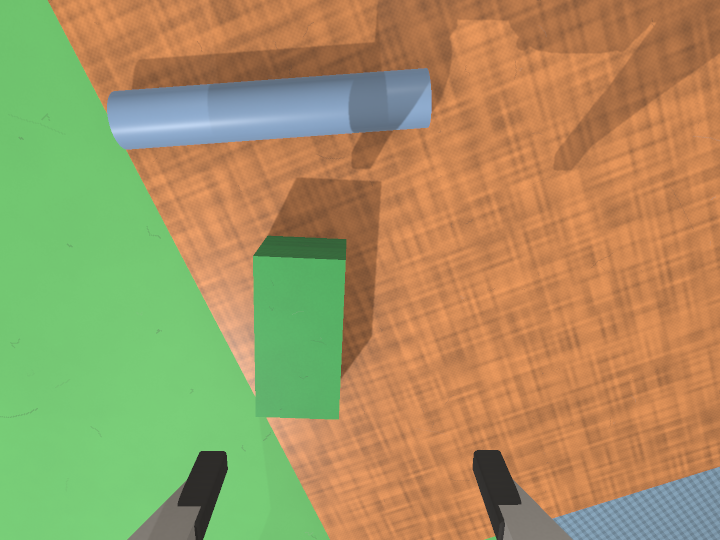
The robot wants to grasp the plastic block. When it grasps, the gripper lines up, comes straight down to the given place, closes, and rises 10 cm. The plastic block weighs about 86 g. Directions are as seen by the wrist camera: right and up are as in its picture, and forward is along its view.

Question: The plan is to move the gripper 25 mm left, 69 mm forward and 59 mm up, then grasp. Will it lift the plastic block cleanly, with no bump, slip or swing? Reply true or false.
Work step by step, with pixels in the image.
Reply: Open fingertips: (213, 263) and (378, 264)
Their height above the table: 16 mm
Way in: clear.
The fingers overlap it by 19 mm from their tips.
Width at the pads: 36 mm
Once gripped, the pads press on it head-on.
Weight: about 86 g
Center of mass: (302, 325), 29 mm horizontally from the middle of where it's gripped
The pads can hold that.
Answer: true
